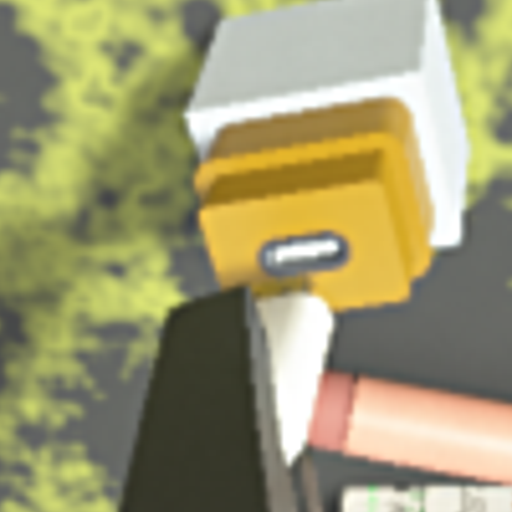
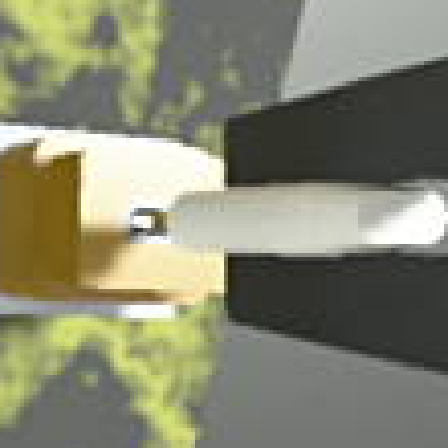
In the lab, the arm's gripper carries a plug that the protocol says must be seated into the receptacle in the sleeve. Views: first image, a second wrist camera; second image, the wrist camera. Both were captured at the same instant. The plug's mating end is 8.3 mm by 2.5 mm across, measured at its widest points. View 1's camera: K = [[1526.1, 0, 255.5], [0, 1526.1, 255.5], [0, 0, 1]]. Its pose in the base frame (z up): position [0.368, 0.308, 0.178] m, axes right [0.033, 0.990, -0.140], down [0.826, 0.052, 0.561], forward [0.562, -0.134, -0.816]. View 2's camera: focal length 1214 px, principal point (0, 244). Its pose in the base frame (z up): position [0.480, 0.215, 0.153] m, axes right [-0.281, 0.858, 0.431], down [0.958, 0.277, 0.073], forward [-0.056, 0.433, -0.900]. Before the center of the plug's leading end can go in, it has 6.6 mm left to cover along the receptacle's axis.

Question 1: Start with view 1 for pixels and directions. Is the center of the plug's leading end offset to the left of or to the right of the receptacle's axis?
Left

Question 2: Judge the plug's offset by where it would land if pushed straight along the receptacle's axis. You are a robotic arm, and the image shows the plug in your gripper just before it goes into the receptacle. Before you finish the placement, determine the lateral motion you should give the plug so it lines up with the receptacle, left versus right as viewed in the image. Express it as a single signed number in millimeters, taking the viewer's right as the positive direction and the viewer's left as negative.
+2 mm

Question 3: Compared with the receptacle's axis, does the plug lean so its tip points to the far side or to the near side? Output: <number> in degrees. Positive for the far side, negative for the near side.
-1

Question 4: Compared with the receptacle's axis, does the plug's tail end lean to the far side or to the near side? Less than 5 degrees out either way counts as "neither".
neither

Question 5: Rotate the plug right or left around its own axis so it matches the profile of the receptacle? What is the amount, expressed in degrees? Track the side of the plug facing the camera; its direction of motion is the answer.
Right, 4 degrees
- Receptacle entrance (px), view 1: (304, 254)
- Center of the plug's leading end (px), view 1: (278, 288)
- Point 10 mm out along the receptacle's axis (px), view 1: (292, 301)
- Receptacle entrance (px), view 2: (162, 222)
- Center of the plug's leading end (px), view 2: (180, 221)
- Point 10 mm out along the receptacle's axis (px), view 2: (214, 221)
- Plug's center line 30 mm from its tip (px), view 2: (375, 217)
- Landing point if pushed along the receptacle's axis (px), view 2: (147, 222)
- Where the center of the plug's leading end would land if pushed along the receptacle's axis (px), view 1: (287, 257)

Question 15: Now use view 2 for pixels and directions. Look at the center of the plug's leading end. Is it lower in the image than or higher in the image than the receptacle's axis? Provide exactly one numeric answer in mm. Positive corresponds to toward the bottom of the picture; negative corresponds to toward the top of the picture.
0

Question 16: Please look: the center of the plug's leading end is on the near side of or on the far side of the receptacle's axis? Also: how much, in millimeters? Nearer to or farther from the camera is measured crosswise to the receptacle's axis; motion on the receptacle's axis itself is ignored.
Near side, 2 mm

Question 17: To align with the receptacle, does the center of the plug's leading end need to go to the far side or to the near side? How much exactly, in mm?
Far side, 2 mm
